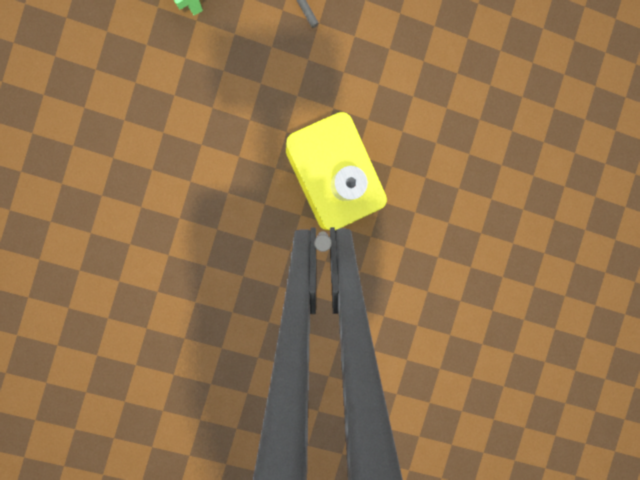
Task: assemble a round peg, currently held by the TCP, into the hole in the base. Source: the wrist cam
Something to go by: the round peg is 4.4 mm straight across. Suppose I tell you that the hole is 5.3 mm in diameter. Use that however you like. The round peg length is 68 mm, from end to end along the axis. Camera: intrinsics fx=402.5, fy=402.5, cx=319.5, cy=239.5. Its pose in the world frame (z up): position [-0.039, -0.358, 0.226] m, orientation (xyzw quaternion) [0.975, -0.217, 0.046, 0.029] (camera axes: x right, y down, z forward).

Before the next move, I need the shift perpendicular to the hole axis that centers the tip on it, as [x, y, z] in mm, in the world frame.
[24.1, 16.1, 0.0]
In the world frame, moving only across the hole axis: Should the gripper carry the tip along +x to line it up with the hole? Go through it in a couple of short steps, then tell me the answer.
Move right ≈ 15.1 mm, along [0.91, -0.42, 0.00]
Move toward the bottom of the picture ≈ -24.8 mm, along [-0.42, -0.91, 0.00]
x: 15.1 × 0.91 + -24.8 × -0.42 = 24.2 mm
Answer: yes
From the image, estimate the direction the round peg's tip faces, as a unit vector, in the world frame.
[0.10, -0.05, -0.99]
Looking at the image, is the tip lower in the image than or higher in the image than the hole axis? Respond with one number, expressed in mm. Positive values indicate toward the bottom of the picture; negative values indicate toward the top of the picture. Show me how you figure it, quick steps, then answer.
Tip at (322, 236), hole at (351, 182)
Gap along the axis ≈ 16.3 mm
Pushed straight in, it lands at (319, 235)
Its miss has a component of 53.1 px toward the bottom of the picture
Scale that way ≈ 2.14 px/mm
Offset = 53.1 / 2.14 = 24.8 mm
Answer: 24.8
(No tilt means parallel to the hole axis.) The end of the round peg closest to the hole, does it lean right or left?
It leans right.
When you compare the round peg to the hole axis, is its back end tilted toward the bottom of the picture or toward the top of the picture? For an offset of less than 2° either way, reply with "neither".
neither
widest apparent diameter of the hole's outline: 11 px
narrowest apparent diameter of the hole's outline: 11 px
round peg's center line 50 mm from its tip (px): (322, 240)
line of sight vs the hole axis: 12°
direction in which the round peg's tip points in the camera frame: [0.01, -0.03, 1.00]
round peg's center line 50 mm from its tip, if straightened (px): (340, 241)
